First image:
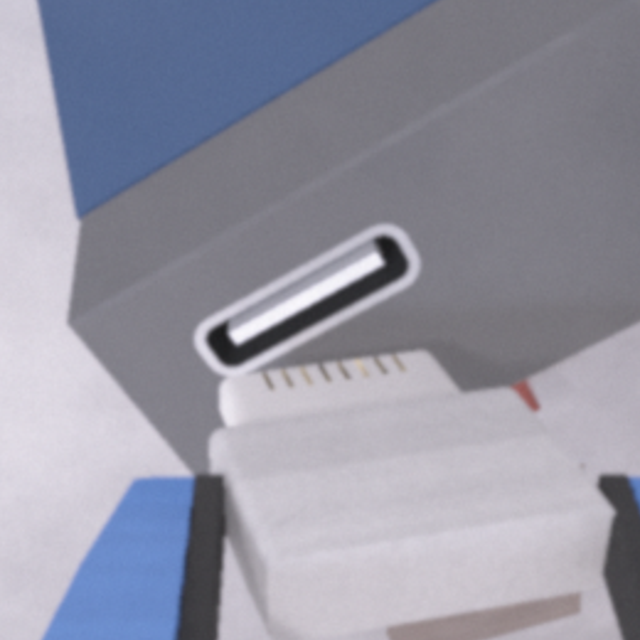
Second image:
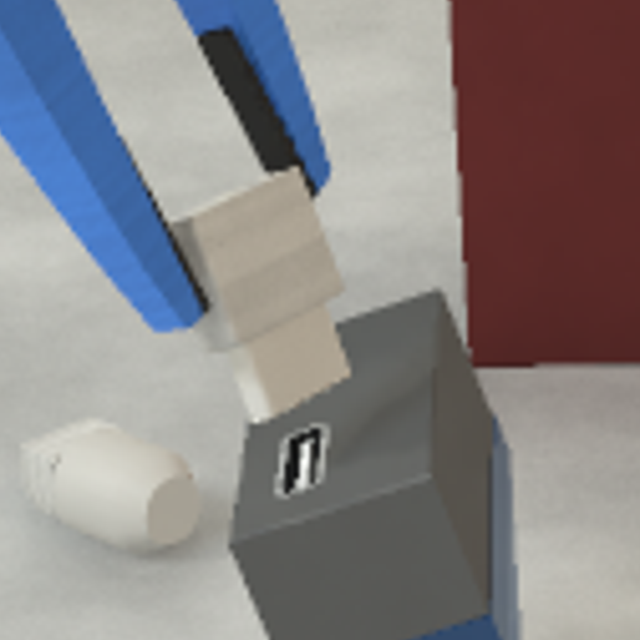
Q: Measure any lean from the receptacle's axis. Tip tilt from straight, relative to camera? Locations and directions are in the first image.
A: 5° away from the camera.
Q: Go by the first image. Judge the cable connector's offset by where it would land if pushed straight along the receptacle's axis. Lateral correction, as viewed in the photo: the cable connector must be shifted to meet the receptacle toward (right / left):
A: Left
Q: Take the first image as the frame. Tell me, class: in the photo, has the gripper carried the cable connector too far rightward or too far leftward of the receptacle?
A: It has carried it too far rightward.
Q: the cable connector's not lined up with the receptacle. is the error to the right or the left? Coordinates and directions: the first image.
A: to the right
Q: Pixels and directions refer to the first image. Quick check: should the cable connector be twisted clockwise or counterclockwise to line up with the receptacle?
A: counterclockwise
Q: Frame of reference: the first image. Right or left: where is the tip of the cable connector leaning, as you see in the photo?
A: left
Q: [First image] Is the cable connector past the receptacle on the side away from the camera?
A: Yes
